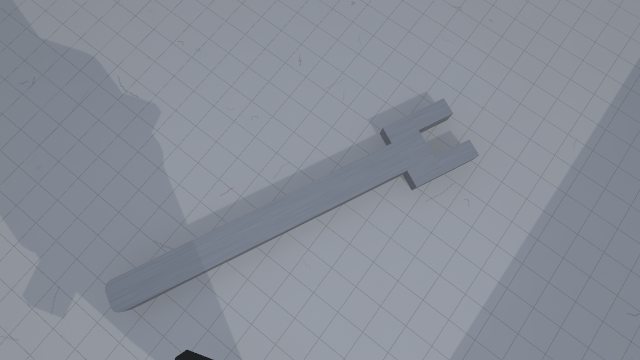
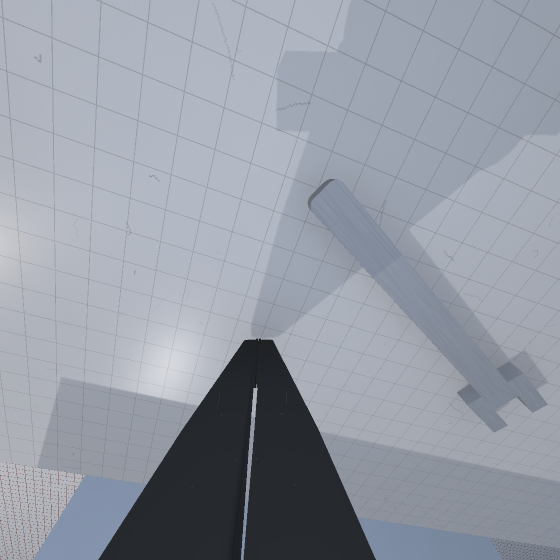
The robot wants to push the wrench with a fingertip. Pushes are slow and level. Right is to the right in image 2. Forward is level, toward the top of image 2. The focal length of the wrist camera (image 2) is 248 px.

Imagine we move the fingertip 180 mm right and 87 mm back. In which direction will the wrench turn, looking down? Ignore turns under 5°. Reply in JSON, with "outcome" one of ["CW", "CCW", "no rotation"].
{"outcome": "no rotation"}

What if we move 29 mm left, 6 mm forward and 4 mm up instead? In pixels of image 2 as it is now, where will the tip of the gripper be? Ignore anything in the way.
[199, 340]
